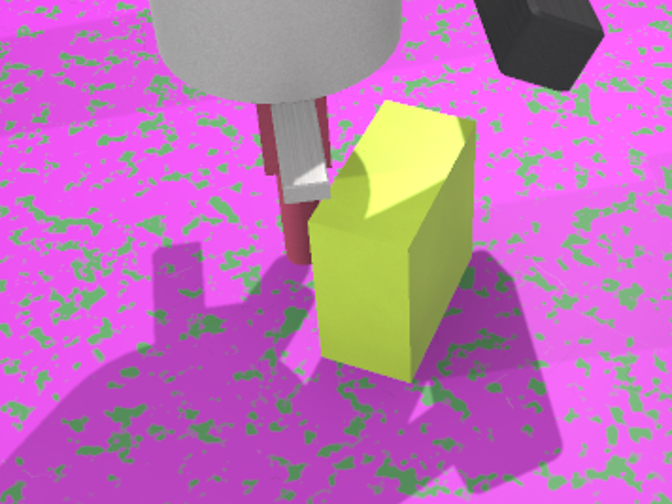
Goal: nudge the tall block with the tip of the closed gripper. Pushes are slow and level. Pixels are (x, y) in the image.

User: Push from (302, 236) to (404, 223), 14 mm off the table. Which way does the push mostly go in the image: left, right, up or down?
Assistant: right

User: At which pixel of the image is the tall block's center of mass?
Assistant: (398, 240)

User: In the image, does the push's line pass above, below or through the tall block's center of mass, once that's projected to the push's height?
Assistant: Above it

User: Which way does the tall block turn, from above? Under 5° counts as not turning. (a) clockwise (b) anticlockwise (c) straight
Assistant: a
